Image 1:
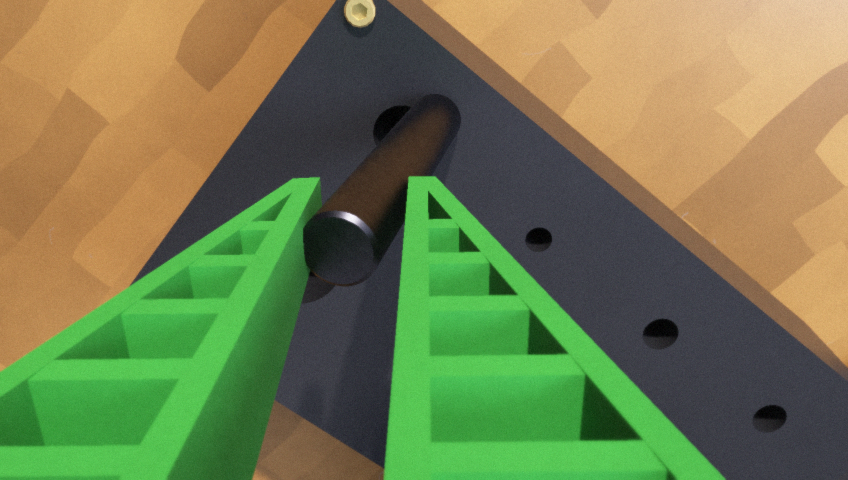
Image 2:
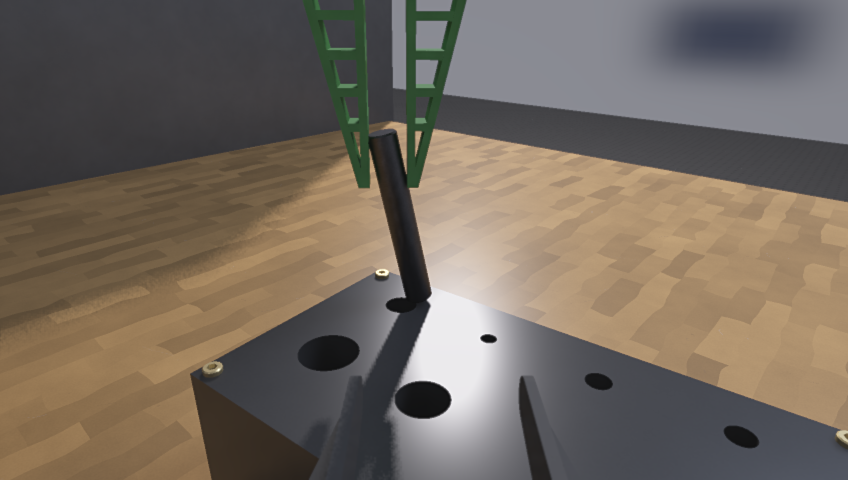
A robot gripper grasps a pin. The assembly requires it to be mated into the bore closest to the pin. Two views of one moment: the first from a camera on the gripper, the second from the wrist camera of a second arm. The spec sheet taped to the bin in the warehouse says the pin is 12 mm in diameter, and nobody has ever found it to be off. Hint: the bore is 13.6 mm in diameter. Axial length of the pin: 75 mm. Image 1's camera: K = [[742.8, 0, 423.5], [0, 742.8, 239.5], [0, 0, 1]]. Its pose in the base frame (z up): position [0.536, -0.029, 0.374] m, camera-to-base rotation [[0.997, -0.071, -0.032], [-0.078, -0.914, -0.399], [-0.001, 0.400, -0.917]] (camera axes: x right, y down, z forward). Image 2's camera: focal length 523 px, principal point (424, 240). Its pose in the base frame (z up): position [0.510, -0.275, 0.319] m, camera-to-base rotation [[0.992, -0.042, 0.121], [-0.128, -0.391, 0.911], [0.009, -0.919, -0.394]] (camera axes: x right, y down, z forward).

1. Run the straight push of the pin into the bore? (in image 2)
Not yet. Tilt the pin's back end 12° right, pivoting on its tip. Shift the pin 8 mm left and 4 mm closer to the camera. Then push it straight in.
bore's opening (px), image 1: (401, 133)
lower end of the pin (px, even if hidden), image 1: (436, 118)
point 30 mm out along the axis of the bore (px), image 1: (397, 173)
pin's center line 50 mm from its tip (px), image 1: (381, 191)
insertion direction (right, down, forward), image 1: [0.00, -0.40, 0.92]
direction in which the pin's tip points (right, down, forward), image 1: [0.20, -0.40, 0.89]
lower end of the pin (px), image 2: (419, 296)
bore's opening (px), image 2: (401, 304)
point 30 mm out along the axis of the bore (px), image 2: (400, 242)
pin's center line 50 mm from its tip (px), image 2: (395, 192)
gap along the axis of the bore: 2 mm
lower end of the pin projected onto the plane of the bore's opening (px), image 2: (419, 299)
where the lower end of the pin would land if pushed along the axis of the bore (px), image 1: (436, 116)
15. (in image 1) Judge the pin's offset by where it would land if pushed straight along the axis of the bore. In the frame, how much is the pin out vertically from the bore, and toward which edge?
4 mm, toward the top edge
